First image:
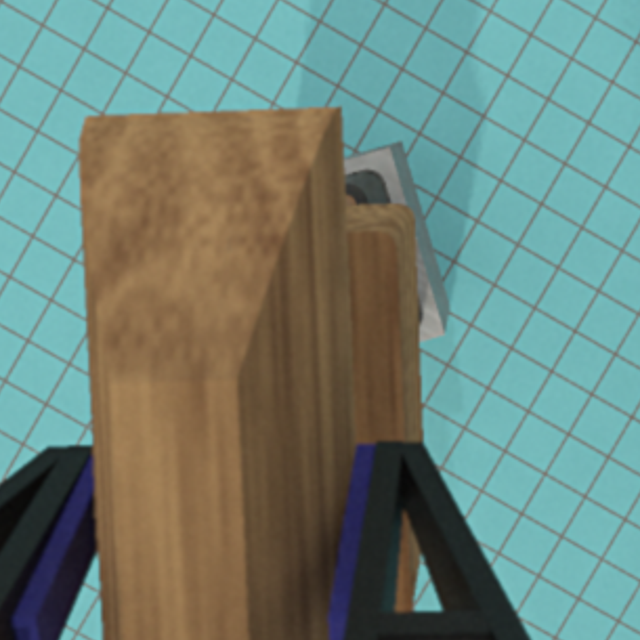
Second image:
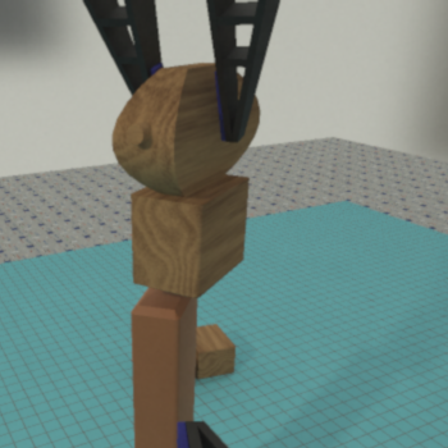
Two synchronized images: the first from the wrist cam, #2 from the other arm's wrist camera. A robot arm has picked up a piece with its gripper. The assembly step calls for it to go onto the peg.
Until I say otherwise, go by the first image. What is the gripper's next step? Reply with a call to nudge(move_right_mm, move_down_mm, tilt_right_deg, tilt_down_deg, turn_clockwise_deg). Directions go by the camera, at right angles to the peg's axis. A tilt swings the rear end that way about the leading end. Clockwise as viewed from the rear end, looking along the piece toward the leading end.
nudge(-6.6, 2.4, 0, 0, -14)

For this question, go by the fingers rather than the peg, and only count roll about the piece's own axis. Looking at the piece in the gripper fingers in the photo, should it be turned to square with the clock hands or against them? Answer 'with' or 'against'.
with

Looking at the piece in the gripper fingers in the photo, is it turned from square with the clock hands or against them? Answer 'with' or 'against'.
against

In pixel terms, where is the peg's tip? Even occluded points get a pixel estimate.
(255, 382)

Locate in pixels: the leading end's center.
(312, 373)

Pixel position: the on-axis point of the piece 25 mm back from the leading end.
(269, 441)

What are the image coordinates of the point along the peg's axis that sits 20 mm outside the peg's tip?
(214, 432)

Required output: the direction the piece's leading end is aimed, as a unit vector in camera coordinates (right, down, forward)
[-0.02, -0.05, 1.00]

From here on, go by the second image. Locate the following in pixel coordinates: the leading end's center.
(190, 271)

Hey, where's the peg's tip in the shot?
(166, 291)

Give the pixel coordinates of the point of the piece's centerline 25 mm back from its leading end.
(192, 184)

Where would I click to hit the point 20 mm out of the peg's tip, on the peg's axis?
(166, 226)

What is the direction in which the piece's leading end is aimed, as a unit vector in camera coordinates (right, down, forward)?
[0.01, 0.89, 0.45]

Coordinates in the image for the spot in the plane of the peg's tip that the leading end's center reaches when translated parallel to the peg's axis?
(189, 293)

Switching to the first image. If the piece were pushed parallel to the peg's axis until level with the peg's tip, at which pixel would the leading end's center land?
(322, 357)

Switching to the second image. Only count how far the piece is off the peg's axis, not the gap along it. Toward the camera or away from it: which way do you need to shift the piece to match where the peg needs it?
Away
